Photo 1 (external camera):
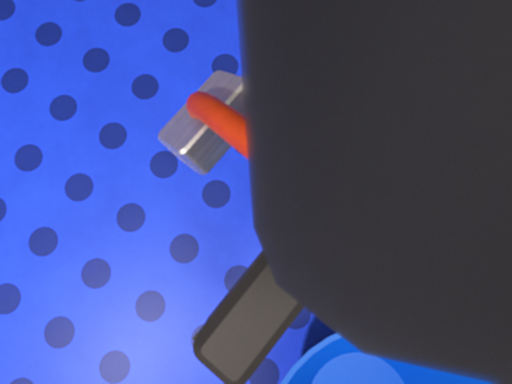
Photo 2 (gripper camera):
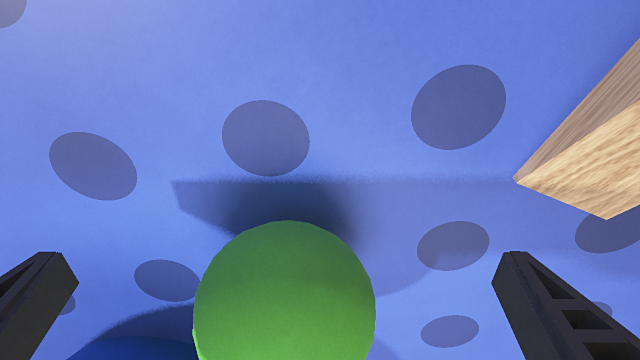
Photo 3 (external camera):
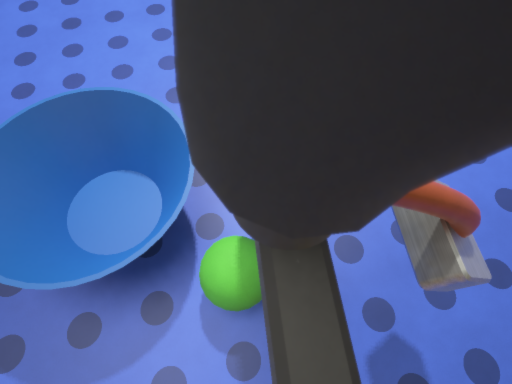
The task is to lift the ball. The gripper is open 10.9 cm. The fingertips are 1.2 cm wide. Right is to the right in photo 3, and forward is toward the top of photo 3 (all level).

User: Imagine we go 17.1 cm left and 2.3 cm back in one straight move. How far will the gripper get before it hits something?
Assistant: About 4.0 cm
